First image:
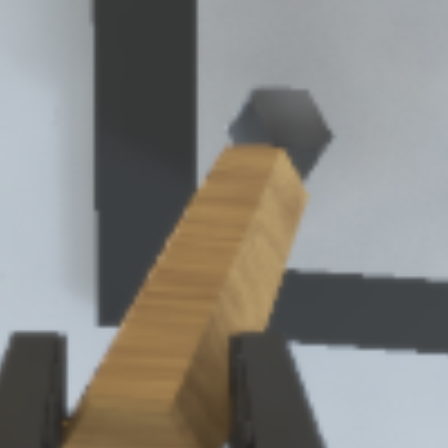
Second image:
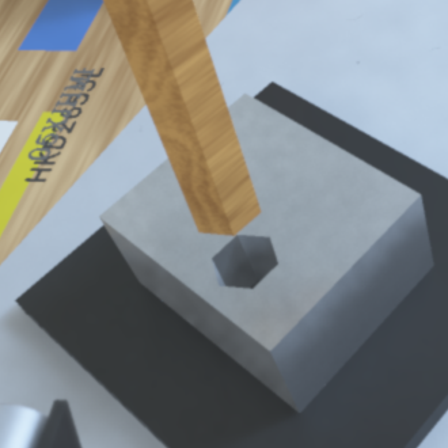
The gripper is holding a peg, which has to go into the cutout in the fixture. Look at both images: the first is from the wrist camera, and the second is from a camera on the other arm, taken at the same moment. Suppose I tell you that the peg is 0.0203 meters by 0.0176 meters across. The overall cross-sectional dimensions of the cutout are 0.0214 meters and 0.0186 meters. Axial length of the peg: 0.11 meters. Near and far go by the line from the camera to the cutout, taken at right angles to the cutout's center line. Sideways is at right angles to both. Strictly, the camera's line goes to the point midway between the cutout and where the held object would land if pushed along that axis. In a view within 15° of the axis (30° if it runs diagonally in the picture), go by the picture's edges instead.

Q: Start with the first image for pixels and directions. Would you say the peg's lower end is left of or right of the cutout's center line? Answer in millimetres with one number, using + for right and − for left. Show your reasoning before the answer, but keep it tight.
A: Tip at (253, 191), cutout at (279, 133)
Gap along the axis ≈ 27.2 mm
Pushed straight in, it lands at (278, 150)
Its miss has a component of 0.4 px left
Scale that way ≈ 5.03 px/mm
Offset = 0.4 / 5.03 = 0.1 mm
Final answer: -0.1
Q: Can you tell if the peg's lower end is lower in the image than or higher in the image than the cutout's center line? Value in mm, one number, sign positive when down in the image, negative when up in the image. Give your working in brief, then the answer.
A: Tip at (253, 191), cutout at (279, 133)
Gap along the axis ≈ 27.2 mm
Pushed straight in, it lands at (278, 150)
Its miss has a component of 16.9 px down in the image
Scale that way ≈ 4.9 px/mm
Offset = 16.9 / 4.9 = 3.4 mm
Final answer: 3.4
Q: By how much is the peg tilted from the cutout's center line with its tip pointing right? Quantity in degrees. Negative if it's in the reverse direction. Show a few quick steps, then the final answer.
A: Tip at (253, 191)
50 mm back along its center line: (210, 288)
If it were straight, that would be at (193, 287)
The difference has a component of 16.4 px right
At about 6.5 px/mm, that's 16.4 / 6.5 = 2.5 mm
Its tail end leans asin(2.5 / 50) = 3° that way, so its tip points left
Final answer: -3
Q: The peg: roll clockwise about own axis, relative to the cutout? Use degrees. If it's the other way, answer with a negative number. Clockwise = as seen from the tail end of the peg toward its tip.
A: 0
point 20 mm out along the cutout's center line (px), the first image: (261, 161)
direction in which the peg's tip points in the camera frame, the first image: [0.20, -0.21, 0.96]
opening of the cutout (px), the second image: (244, 261)
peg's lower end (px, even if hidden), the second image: (227, 211)
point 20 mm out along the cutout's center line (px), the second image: (226, 221)
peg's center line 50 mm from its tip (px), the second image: (178, 77)
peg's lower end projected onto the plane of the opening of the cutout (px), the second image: (252, 266)
